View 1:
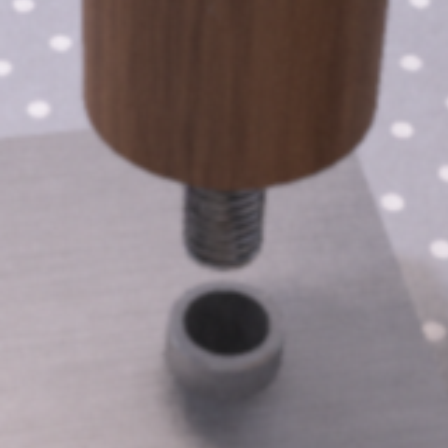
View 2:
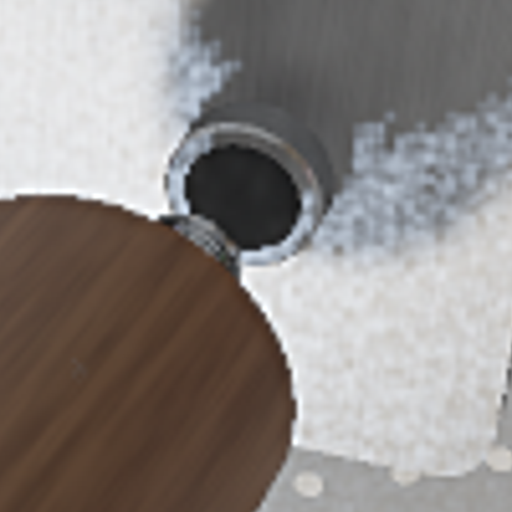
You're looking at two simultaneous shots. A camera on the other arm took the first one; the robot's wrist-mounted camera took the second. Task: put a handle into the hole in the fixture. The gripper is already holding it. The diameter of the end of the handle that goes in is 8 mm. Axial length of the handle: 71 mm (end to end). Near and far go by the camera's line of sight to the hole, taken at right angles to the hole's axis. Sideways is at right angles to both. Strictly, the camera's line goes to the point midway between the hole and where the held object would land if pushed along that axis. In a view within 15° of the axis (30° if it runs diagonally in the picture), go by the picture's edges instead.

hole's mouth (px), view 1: (226, 322)
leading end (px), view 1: (222, 245)
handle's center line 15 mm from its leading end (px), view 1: (228, 125)
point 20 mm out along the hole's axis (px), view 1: (242, 182)
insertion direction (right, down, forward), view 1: [-0.03, 0.65, 0.76]
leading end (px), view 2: (190, 259)
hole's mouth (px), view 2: (242, 198)
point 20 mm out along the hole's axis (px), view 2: (175, 309)
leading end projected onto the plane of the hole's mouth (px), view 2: (224, 204)
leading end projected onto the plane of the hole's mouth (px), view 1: (214, 313)

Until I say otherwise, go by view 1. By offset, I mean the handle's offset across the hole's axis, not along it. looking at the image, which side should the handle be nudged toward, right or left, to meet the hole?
right

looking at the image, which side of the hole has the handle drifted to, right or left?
left

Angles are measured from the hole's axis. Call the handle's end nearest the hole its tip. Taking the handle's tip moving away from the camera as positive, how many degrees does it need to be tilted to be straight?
3°

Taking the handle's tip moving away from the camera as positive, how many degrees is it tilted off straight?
-3°

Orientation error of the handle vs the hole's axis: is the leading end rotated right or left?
right

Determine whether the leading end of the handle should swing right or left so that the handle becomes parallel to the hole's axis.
left

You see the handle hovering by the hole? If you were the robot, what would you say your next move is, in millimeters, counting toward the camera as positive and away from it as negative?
+1.0 mm

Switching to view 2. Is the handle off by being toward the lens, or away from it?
Away from the lens, 1.3 mm.

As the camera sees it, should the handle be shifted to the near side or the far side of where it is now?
the near side

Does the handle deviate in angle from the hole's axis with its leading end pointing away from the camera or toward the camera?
toward

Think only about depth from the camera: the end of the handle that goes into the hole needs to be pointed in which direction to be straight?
Away from the camera
